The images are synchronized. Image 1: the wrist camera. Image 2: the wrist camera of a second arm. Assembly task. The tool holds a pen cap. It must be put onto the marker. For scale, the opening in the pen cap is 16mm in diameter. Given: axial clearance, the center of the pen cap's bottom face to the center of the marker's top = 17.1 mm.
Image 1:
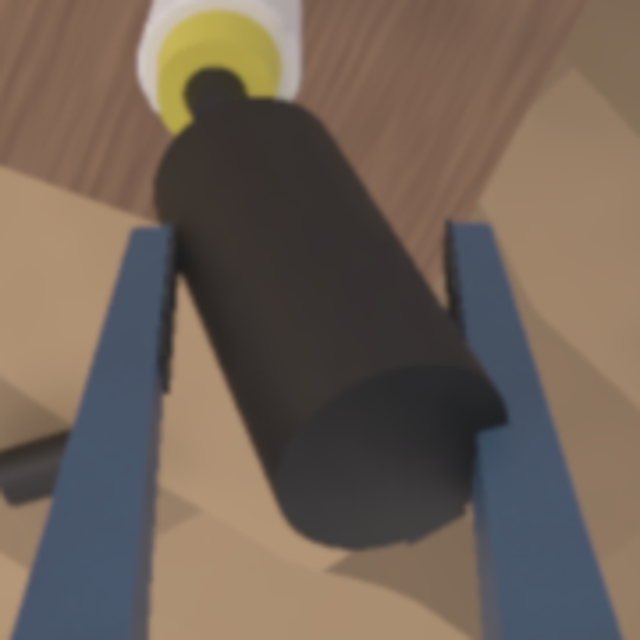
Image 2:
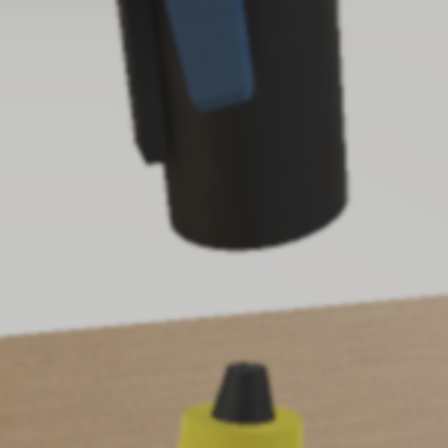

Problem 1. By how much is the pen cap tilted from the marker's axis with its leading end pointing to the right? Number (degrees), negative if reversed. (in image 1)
-18.2
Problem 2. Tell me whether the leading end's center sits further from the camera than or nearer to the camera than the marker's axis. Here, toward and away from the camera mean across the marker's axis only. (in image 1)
nearer
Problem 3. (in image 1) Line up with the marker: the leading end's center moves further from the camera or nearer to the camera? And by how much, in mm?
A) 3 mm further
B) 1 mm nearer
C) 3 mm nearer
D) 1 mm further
D
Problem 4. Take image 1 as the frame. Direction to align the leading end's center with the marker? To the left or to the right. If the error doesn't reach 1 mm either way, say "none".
left
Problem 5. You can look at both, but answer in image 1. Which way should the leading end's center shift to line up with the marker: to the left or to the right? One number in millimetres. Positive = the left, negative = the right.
4
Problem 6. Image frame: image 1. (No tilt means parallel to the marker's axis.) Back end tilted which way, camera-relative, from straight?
Away from the camera.
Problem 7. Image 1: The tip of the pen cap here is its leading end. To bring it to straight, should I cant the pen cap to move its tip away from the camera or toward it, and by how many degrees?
Tip away from the camera, 3.8°
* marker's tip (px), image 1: x=212, y=115
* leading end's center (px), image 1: x=246, y=180
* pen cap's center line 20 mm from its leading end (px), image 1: x=309, y=299
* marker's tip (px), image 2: x=247, y=366
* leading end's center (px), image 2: x=258, y=210
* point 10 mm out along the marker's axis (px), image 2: x=254, y=273
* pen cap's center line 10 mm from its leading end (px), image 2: x=250, y=115
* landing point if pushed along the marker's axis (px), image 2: x=245, y=376
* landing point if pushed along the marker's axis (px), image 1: x=251, y=109
